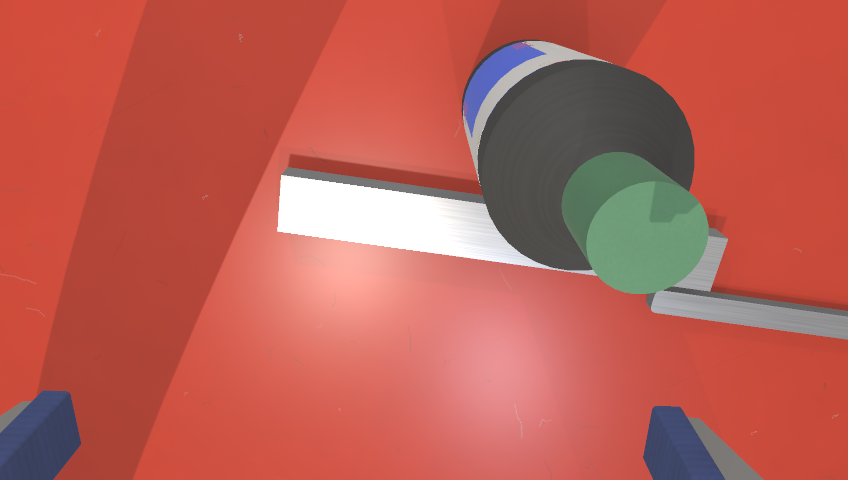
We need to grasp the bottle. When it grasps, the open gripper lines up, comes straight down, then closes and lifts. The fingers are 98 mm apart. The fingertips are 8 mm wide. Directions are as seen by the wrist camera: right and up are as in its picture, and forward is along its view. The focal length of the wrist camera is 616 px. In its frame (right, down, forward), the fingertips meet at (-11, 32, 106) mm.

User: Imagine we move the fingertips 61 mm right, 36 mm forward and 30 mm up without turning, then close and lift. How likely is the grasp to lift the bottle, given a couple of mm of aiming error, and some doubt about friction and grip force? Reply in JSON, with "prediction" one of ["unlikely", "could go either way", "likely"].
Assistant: {"prediction": "could go either way"}

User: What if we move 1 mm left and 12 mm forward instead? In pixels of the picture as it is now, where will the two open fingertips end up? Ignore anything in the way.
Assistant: (108, 399) and (618, 411)

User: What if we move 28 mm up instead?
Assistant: (77, 255) and (646, 269)

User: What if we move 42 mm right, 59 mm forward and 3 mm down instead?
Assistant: (357, 365) and (723, 374)

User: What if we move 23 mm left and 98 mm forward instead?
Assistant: (175, 332) and (471, 339)

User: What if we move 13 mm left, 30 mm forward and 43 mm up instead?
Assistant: (95, 185) and (538, 196)
